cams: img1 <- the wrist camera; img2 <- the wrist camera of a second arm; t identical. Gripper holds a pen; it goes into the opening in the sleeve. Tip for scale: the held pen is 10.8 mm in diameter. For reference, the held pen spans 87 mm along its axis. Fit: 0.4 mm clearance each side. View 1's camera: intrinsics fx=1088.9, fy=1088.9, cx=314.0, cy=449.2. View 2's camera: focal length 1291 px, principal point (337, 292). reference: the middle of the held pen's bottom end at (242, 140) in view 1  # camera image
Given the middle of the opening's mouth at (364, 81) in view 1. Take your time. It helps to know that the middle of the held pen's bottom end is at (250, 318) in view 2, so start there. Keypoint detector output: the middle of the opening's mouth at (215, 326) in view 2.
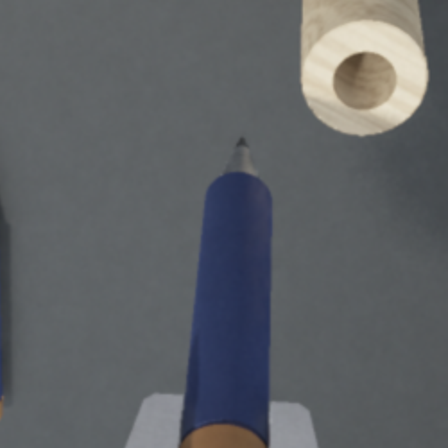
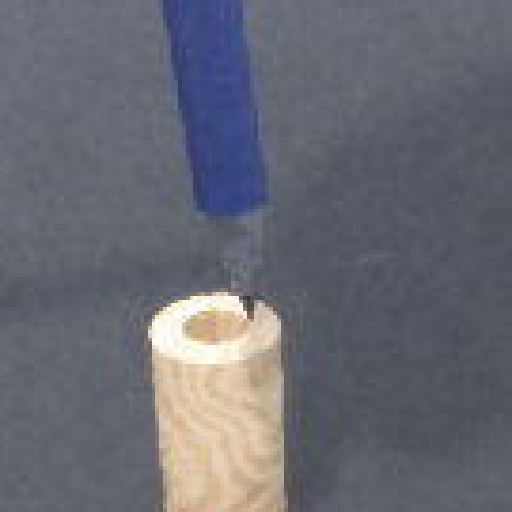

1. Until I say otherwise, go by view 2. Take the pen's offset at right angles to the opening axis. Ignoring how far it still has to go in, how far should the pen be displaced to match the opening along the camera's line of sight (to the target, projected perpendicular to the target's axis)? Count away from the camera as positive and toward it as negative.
+21 mm
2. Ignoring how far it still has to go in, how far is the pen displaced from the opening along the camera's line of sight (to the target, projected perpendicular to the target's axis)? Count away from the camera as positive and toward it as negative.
-21 mm
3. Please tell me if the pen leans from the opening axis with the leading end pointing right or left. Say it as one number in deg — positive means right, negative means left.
5
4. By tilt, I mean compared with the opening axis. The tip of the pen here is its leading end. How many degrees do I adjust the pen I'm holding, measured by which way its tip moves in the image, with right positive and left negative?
-5°
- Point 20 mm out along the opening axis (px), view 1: (368, 144)
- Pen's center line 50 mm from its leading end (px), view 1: (232, 311)
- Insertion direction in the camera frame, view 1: [0.00, -0.75, 0.66]
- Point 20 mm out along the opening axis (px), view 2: (208, 223)
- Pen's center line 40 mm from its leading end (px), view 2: (213, 75)
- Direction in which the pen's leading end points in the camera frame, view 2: [0.10, 0.86, 0.51]
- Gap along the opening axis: 14 mm
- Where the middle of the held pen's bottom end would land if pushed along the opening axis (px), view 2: (254, 393)
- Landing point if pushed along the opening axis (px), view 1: (245, 96)
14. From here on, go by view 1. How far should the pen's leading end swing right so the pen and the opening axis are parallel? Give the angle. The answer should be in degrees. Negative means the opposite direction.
1
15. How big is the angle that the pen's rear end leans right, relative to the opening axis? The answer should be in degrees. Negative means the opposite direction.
1
